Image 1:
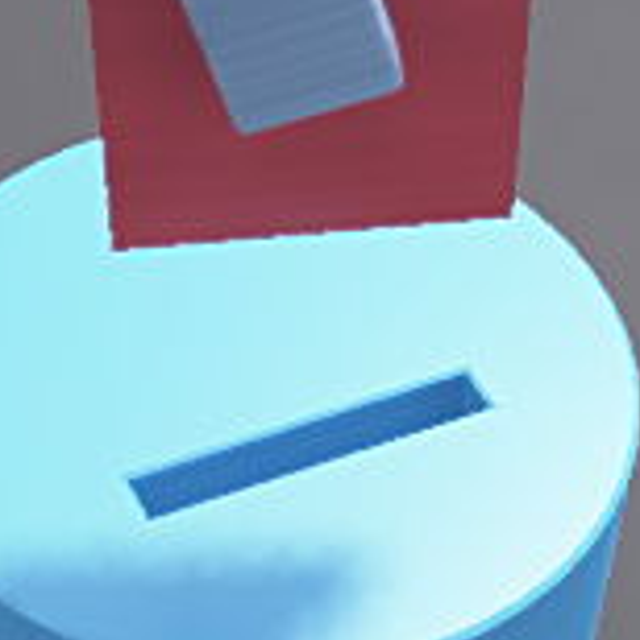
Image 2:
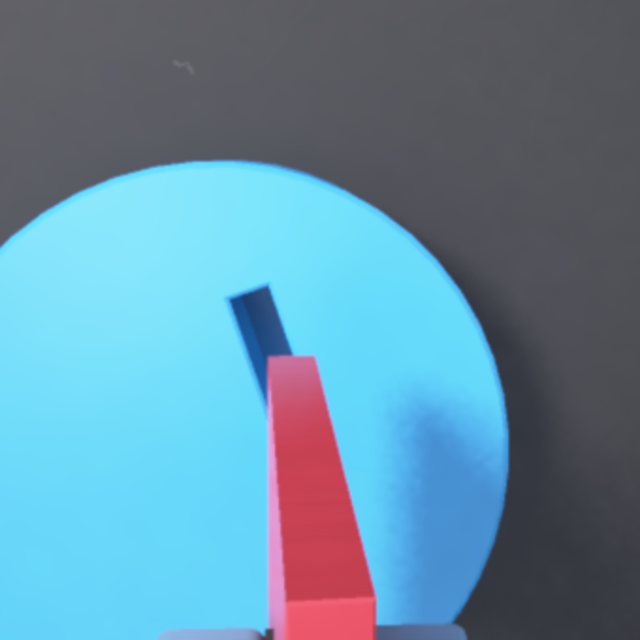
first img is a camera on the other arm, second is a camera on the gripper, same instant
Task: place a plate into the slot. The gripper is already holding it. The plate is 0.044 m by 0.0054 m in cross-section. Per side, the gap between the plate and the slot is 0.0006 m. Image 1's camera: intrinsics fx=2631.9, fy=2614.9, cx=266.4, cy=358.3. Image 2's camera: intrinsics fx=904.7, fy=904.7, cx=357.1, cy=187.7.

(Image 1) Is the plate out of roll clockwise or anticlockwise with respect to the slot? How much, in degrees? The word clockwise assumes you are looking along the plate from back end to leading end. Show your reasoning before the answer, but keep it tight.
Across its leading end, its midline runs from (109, 235) to (509, 201)
Matched to the slot, that would run from (125, 283) to (488, 156)
So it's rolled about 19° clockwise
=> 19° clockwise
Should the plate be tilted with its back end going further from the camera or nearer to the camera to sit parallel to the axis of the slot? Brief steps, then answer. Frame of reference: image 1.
Leading end at (310, 218)
10 mm back along its center line: (309, 154)
If it were straight, that would be at (315, 151)
The difference has a component of 3.5 px nearer to the camera
At about 6.3 px/mm, that's 3.5 / 6.3 = 0.6 mm
Its back end leans asin(0.6 / 10) = 3° that way, so its leading end points further from the camera
=> further
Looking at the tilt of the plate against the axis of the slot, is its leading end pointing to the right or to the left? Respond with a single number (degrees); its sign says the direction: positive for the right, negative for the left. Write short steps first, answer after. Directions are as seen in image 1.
Leading end at (310, 218)
10 mm back along its center line: (309, 154)
If it were straight, that would be at (315, 151)
The difference has a component of 5.2 px to the left
At about 9.38 px/mm, that's 5.2 / 9.38 = 0.6 mm
Its back end leans asin(0.6 / 10) = 3° that way, so its leading end points to the right
=> +3
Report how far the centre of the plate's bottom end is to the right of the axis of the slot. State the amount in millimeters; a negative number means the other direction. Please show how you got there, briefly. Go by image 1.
Leading end at (310, 218), slot at (312, 441)
Gap along the axis ≈ 36.5 mm
Pushed straight in, it lands at (293, 437)
Its miss has a component of 19.4 px to the left
Scale that way ≈ 8.37 px/mm
Offset = 19.4 / 8.37 = 2.3 mm
=> -2.3
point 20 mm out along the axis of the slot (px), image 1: (322, 326)
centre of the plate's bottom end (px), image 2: (290, 538)
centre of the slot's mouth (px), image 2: (296, 427)
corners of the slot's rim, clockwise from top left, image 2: (228, 299), (268, 285), (362, 552), (323, 567)
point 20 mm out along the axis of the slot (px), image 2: (296, 471)
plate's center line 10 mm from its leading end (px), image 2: (295, 584)
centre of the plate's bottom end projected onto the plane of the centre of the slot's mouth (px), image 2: (291, 441)
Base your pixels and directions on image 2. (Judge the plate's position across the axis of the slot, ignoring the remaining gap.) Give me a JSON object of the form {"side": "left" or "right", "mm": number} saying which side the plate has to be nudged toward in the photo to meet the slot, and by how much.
{"side": "right", "mm": 0.8}
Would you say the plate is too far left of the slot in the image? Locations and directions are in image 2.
Yes
